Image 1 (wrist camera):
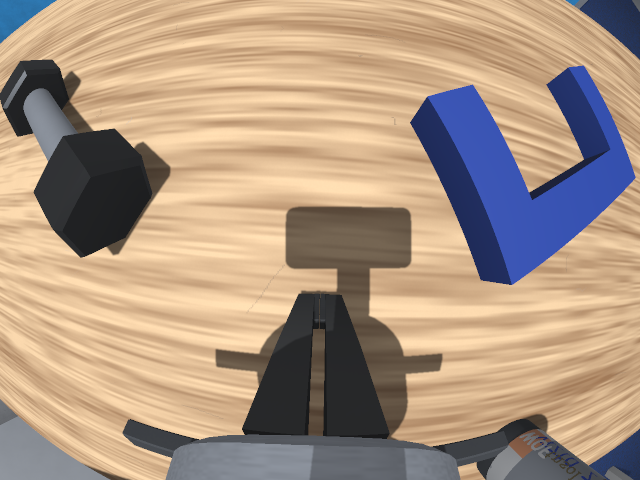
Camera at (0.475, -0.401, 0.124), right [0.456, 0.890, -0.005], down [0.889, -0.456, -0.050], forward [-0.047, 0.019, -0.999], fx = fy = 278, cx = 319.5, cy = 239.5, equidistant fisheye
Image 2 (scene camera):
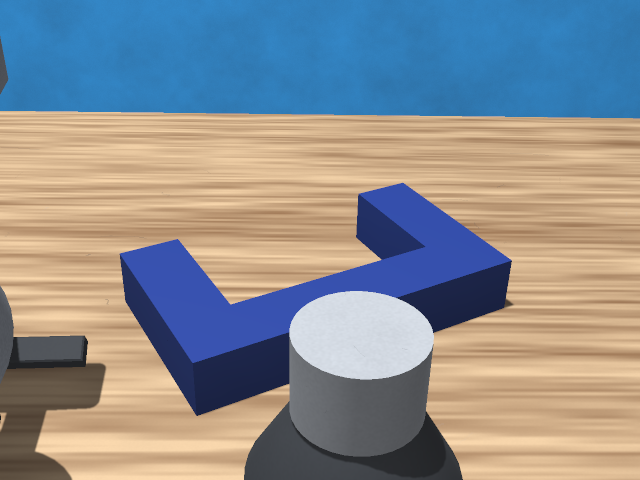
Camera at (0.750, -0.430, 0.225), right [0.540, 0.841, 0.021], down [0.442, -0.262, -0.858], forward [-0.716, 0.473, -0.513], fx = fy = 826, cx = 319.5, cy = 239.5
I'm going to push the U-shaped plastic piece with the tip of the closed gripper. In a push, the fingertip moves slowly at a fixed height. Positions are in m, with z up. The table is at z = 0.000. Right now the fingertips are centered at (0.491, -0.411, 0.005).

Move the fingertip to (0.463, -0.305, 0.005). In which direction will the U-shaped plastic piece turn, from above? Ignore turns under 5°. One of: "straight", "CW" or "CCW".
CW

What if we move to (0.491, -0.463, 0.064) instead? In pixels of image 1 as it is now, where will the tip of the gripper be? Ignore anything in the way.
(151, 404)

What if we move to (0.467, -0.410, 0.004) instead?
(295, 247)

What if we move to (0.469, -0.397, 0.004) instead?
(323, 238)
